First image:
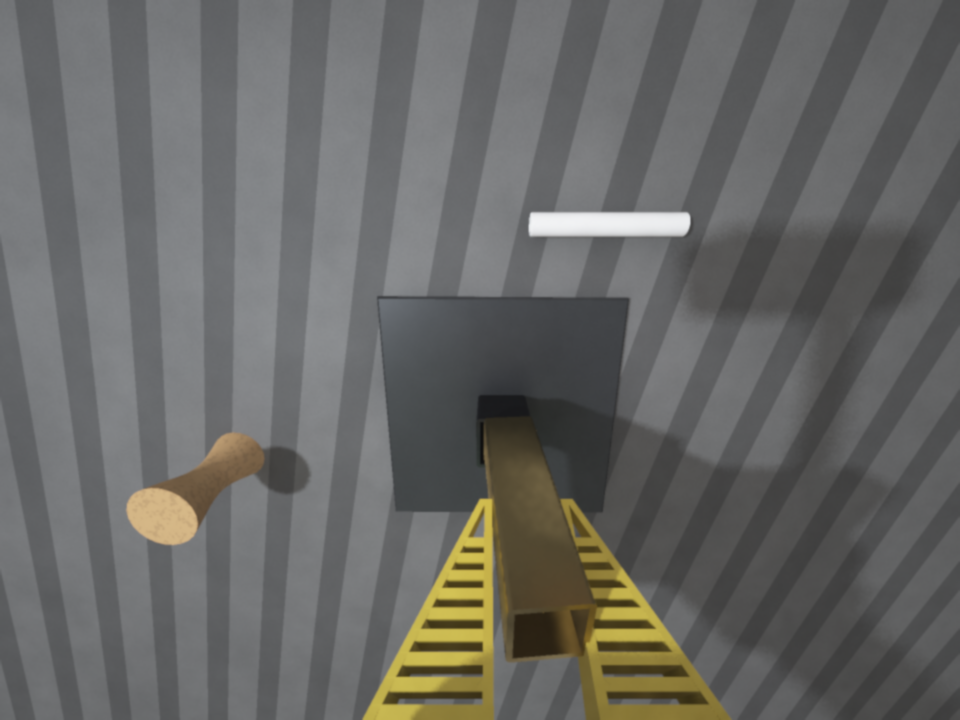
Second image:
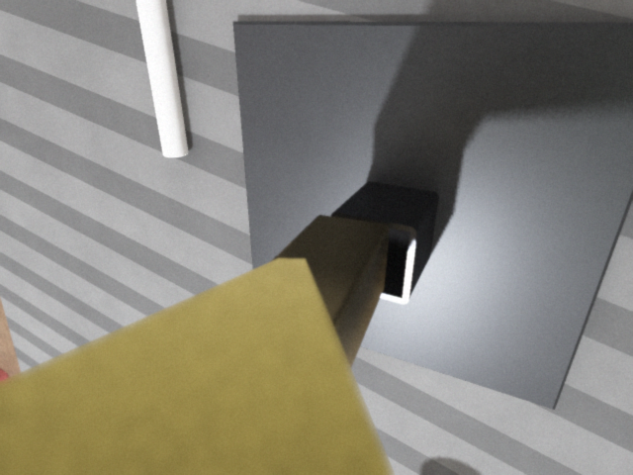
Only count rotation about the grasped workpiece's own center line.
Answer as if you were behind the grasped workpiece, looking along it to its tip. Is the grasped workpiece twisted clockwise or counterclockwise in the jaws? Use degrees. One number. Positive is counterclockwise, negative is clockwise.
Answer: 0
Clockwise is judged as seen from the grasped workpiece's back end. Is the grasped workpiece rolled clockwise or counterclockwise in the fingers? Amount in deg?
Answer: 0 deg
